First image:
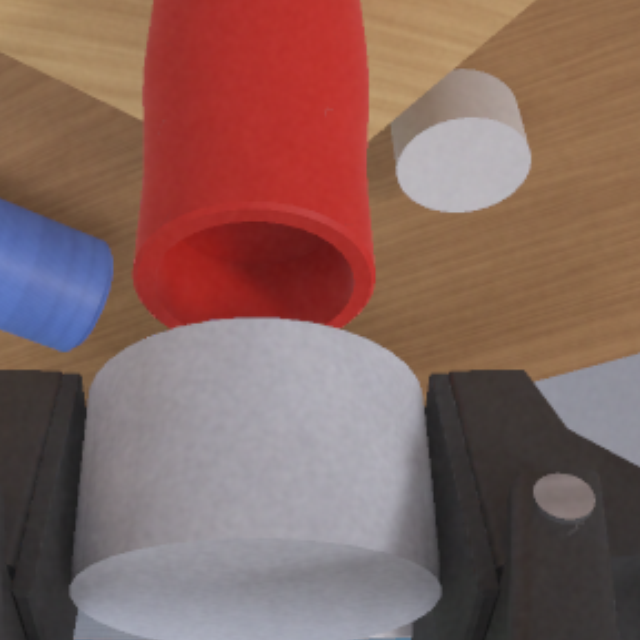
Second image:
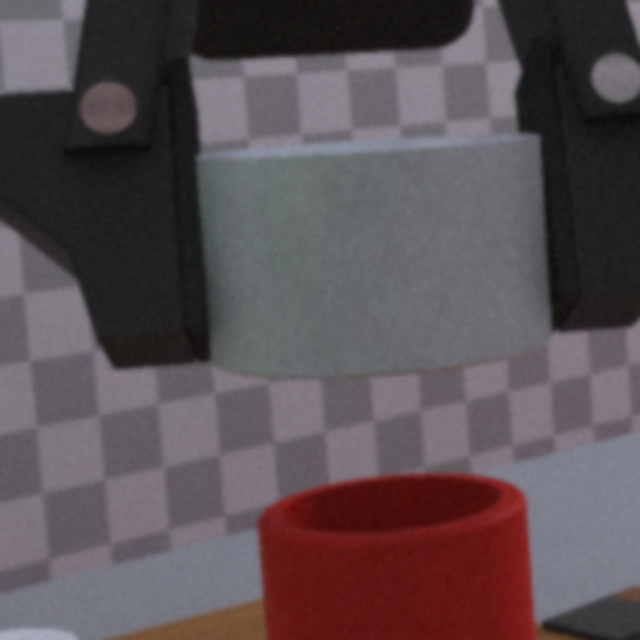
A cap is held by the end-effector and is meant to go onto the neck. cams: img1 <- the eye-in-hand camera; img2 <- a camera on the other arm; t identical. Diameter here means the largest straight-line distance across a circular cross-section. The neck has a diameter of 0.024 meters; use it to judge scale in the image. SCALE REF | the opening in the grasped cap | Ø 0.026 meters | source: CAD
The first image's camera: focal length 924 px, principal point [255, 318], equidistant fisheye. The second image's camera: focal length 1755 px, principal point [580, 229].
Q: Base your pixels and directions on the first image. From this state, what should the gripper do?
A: It's lined up and straight, so push it straight on.
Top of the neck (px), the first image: [254, 286]
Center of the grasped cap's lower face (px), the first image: [255, 411]
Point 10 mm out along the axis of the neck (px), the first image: [253, 373]
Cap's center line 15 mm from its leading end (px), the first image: [255, 568]
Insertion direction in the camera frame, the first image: [0.01, -0.82, 0.57]
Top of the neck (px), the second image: [392, 503]
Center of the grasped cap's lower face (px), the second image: [383, 349]
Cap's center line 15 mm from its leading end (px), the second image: [372, 180]
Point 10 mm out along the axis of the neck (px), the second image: [384, 393]
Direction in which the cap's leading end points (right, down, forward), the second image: [0.06, 0.99, 0.09]
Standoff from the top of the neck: 14 mm
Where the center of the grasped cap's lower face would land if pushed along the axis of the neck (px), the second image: [395, 503]
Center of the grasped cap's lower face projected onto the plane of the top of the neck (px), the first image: [256, 287]
